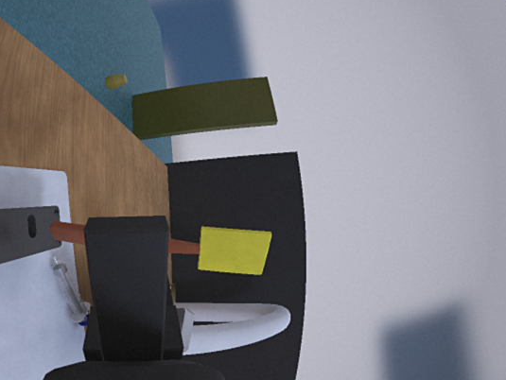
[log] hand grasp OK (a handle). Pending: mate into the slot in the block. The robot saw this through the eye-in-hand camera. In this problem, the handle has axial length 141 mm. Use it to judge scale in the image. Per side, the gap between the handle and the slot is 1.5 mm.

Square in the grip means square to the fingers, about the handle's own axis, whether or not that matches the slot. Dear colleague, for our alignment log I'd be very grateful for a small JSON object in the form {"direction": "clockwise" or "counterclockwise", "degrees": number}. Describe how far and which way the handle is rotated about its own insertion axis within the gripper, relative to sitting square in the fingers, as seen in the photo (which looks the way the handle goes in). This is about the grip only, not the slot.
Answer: {"direction": "counterclockwise", "degrees": 10}
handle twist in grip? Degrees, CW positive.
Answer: -10°
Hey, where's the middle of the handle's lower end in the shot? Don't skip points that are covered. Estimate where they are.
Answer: (52, 230)
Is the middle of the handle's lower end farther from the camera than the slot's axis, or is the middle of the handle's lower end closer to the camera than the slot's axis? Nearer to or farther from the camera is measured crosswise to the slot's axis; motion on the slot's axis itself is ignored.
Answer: Closer
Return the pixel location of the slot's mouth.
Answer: (32, 226)
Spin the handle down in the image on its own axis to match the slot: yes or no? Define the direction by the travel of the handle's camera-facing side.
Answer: No
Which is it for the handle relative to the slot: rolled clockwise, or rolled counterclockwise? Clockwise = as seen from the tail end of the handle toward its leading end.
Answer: Counterclockwise
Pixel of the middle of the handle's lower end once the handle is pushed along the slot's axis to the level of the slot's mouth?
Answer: (28, 230)
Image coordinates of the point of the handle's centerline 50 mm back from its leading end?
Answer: (117, 239)
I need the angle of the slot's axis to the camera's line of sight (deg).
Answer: 48°
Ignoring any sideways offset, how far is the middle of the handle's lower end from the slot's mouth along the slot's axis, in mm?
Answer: 22.9 mm
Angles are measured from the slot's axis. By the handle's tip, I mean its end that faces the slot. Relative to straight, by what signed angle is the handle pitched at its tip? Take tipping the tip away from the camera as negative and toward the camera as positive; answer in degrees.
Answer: +2°
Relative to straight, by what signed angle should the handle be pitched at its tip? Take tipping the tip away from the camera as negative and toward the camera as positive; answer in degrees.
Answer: -2°
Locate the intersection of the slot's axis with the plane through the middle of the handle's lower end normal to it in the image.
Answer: (55, 225)
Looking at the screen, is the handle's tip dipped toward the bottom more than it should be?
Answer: No
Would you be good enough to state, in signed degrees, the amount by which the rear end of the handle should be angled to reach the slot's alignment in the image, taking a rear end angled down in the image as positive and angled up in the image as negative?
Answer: -8°
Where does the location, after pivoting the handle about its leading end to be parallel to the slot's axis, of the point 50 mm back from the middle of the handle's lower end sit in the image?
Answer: (116, 228)
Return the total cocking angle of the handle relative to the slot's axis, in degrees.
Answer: 8°
